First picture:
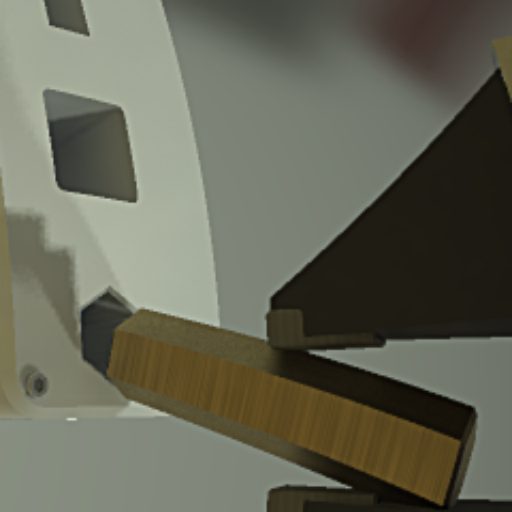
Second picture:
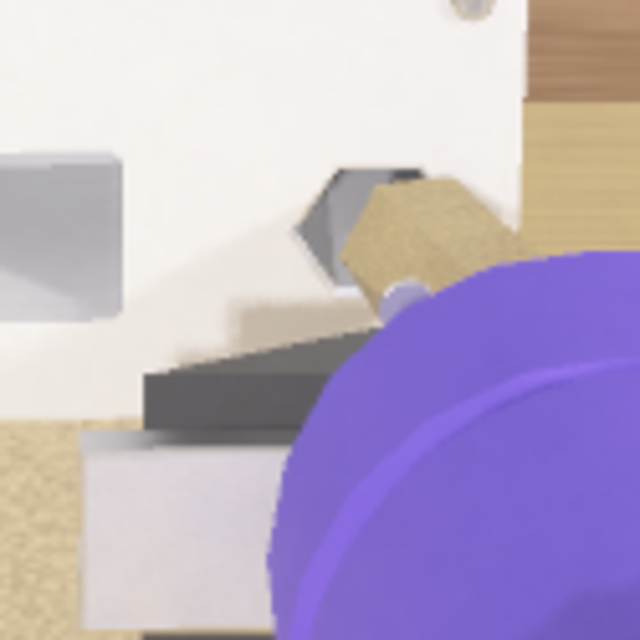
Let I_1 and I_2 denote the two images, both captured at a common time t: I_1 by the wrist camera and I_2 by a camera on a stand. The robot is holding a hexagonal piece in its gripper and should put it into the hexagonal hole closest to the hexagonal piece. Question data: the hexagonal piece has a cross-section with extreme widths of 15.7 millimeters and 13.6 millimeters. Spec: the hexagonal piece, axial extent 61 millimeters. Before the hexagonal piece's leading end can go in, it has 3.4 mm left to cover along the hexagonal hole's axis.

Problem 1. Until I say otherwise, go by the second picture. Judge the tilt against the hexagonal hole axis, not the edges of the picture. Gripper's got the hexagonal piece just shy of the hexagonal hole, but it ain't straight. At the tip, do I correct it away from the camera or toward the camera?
Toward
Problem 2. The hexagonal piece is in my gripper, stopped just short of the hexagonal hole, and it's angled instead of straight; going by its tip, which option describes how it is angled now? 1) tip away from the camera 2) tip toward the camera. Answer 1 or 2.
1
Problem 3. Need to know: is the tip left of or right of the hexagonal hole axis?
Right
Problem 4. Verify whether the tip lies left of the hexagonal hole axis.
No
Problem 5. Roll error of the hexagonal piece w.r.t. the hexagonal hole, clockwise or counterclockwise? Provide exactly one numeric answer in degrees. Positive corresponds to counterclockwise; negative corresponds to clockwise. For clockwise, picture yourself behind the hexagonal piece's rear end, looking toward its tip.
-1
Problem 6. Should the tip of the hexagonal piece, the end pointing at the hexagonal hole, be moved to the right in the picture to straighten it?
Yes
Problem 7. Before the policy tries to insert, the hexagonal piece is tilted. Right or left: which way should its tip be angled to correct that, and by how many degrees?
Right, 18 degrees
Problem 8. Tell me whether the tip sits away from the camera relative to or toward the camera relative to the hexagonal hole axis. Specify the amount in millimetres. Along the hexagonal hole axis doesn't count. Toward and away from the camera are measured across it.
Toward, 0.6 mm
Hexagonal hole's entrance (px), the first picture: (113, 335)
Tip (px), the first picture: (130, 352)
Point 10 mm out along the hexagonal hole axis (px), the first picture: (150, 329)
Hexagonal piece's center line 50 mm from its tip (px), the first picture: (396, 443)
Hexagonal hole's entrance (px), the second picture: (377, 232)
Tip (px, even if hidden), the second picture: (411, 243)
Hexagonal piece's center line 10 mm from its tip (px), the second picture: (447, 277)
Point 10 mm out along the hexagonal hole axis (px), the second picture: (382, 289)
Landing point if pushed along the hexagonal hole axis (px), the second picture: (409, 224)
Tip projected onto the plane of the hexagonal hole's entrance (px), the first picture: (118, 354)
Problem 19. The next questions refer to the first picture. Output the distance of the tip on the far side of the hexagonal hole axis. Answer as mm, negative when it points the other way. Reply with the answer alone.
+0.5
